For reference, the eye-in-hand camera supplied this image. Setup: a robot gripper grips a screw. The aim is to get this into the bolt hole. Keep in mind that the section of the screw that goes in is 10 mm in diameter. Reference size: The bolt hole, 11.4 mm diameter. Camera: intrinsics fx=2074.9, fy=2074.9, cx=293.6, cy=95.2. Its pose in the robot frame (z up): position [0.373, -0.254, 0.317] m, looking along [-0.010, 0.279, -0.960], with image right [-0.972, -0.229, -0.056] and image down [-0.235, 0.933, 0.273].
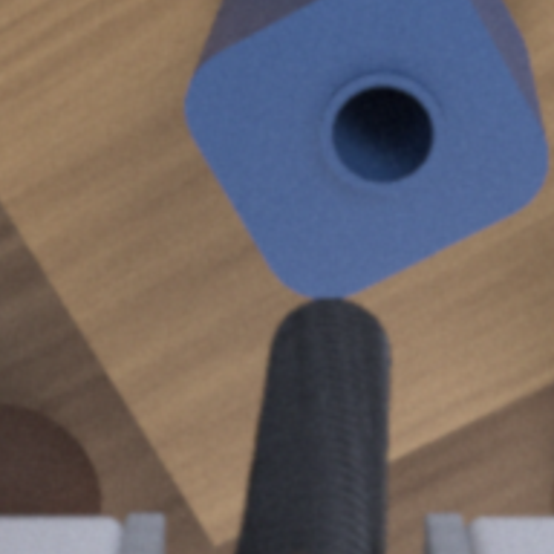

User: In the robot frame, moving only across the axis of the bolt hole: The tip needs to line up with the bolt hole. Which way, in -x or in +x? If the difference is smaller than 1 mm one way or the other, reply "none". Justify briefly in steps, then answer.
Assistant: Move right ≈ 3.3 mm, along [-0.99, -0.17, 0.00]
Move away from the camera ≈ 1.9 mm, along [-0.17, 0.99, 0.00]
x: 3.3 × -0.99 + 1.9 × -0.17 = -3.6 mm
=> -x
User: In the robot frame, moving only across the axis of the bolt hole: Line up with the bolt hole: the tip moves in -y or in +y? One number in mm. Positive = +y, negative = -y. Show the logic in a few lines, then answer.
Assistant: Move right ≈ 3.3 mm, along [-0.99, -0.17, 0.00]
Move away from the camera ≈ 1.9 mm, along [-0.17, 0.99, 0.00]
y: 3.3 × -0.17 + 1.9 × 0.99 = 1.3 mm
=> +1.3
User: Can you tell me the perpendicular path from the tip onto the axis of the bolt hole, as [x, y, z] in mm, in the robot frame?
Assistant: [-3.6, 1.3, 0.0]
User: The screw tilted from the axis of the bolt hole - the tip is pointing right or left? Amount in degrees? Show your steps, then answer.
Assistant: Tip at [331, 351]
30 mm back along its center line: [313, 528]
If it were straight, that would be at [313, 528]
The difference has a component of 0.0 px right
At about 15.08 px/mm, that's 0.0 / 15.08 = 0.0 mm
Its rear end leans asin(0.0 / 30) = 0° that way
=> 0 degrees
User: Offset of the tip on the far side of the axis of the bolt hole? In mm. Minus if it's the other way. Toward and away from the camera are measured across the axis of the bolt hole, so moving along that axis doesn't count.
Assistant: -1.9
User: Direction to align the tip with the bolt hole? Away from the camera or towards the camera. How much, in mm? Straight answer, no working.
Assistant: away, 1.9 mm
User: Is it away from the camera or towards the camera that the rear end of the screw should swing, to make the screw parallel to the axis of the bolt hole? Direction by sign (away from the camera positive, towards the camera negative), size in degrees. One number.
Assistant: 0
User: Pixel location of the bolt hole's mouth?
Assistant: [382, 134]
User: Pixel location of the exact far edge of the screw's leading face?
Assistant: [327, 406]
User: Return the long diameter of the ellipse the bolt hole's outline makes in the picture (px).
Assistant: 103 px
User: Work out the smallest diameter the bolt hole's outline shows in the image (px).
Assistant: 97 px
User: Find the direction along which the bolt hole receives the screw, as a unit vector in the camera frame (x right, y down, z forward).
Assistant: [0.06, -0.27, 0.96]
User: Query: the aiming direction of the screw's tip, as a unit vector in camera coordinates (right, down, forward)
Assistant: [0.06, -0.27, 0.96]
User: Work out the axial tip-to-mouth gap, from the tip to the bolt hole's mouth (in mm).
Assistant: 66.9 mm
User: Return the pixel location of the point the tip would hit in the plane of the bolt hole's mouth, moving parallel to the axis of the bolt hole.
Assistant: [354, 115]
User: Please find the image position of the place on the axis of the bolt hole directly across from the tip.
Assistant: [370, 376]
